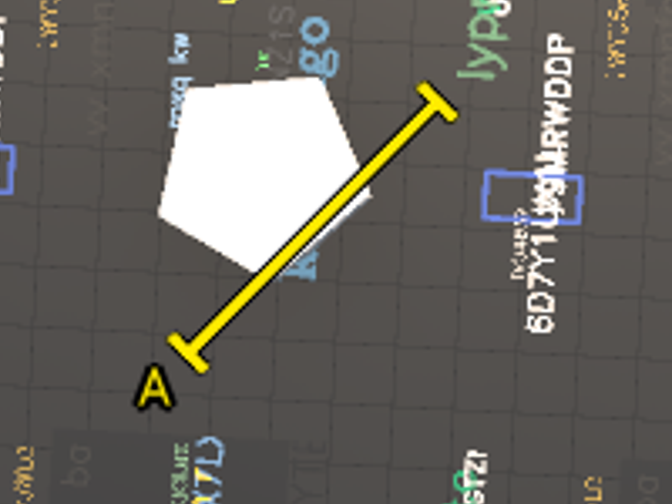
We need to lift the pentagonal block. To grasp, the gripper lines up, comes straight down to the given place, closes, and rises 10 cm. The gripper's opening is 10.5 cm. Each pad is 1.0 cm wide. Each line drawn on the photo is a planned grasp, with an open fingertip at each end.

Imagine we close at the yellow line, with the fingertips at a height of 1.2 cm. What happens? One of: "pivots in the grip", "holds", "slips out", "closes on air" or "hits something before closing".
holds
